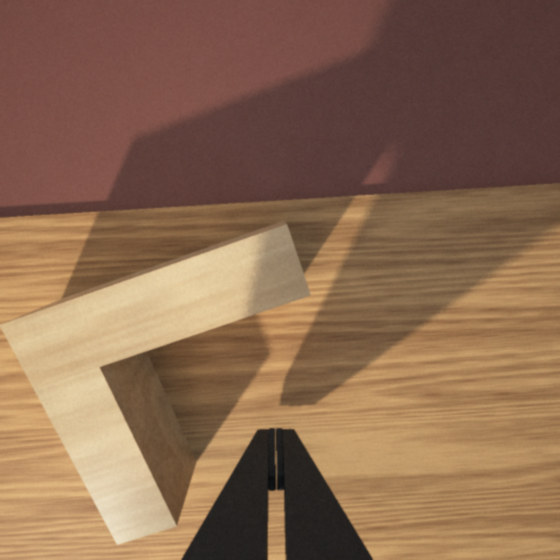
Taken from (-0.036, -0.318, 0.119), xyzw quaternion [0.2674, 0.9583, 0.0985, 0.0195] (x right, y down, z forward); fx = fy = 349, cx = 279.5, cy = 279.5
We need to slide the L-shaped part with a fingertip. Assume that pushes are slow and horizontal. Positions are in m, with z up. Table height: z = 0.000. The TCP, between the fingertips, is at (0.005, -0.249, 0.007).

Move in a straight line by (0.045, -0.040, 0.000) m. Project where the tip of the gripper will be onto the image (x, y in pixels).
(106, 409)

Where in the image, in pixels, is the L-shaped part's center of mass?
(152, 354)

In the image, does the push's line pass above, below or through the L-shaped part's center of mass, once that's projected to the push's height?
Below it

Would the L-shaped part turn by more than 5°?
Yes
